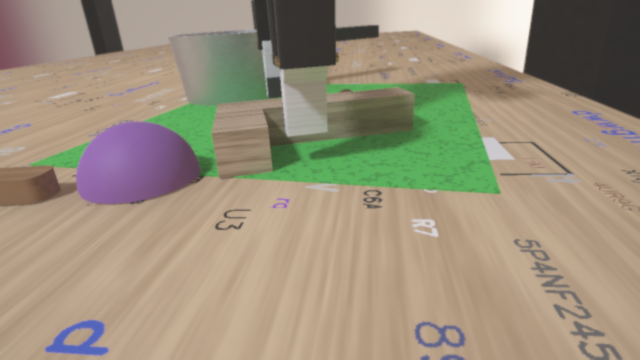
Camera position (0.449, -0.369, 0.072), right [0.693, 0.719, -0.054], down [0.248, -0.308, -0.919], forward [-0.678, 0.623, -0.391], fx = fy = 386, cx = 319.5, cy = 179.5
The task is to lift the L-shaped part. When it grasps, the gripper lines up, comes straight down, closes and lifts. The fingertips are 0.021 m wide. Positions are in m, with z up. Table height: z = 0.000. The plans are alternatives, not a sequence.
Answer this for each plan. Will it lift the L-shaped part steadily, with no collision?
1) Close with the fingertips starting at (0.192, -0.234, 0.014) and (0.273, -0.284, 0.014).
No.
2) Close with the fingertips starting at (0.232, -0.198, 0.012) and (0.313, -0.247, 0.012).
Yes.
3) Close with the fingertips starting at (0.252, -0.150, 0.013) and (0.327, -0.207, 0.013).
Yes.
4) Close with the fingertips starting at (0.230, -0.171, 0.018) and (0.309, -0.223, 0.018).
Yes.
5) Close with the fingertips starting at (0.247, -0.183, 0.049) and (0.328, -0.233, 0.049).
No.
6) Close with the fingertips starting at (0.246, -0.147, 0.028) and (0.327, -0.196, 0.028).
No.
